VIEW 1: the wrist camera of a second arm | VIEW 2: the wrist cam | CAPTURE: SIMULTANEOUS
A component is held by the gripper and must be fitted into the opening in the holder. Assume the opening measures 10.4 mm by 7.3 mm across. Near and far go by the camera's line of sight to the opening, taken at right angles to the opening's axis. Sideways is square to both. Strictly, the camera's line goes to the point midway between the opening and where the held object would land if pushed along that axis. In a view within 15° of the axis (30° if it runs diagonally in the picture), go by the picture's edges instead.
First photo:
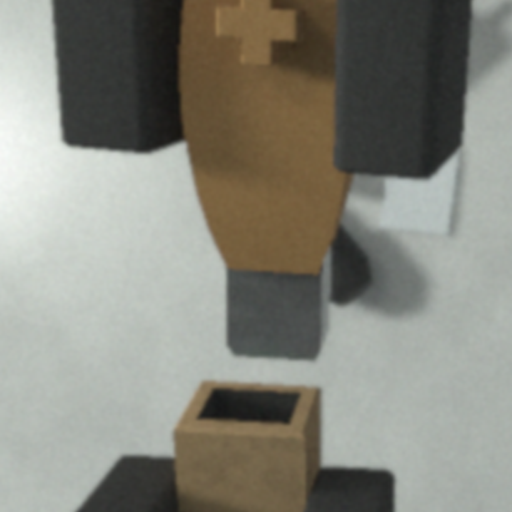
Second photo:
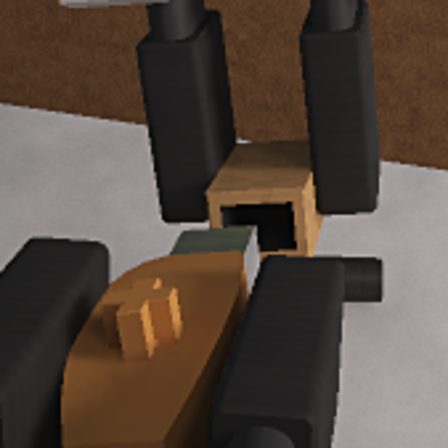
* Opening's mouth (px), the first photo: (250, 405)
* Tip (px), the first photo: (279, 348)

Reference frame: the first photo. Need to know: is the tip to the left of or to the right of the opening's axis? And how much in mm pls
3.4 mm right

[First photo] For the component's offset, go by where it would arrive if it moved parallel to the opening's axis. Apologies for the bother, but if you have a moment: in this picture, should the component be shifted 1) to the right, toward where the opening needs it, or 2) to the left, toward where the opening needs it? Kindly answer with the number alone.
2
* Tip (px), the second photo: (223, 247)
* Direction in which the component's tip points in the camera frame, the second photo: [0.04, -0.29, 0.96]
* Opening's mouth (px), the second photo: (258, 228)
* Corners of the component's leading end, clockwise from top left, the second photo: (189, 229), (252, 225), (257, 265), (195, 269)
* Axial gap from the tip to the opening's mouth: 7.4 mm
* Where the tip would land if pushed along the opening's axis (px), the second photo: (233, 228)
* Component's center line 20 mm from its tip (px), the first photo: (280, 166)

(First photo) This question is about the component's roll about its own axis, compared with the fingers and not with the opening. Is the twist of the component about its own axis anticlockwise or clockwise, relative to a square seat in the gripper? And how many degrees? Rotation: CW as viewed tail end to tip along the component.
9° anticlockwise
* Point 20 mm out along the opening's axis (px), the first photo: (242, 237)
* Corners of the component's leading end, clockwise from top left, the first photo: (245, 336), (322, 341), (315, 361), (234, 356)
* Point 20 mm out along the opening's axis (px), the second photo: (233, 285)
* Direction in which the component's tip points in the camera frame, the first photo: [-0.06, 0.94, 0.32]

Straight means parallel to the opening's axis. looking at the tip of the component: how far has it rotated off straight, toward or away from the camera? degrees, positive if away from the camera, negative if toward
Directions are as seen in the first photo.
-5°

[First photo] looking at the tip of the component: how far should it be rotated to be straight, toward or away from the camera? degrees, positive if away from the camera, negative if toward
+5°

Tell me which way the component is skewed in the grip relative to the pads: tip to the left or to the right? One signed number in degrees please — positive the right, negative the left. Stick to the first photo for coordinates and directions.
0
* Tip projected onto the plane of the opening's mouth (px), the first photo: (281, 407)
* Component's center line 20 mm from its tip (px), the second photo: (189, 325)

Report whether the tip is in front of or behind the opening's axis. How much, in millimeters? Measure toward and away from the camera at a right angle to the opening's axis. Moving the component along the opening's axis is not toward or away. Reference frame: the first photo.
1.0 mm in front

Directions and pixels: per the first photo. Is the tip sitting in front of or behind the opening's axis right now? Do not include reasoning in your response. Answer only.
In front

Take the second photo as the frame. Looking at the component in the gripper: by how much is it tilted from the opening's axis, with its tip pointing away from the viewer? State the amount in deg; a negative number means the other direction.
-5

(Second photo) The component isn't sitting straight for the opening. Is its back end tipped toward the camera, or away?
Away
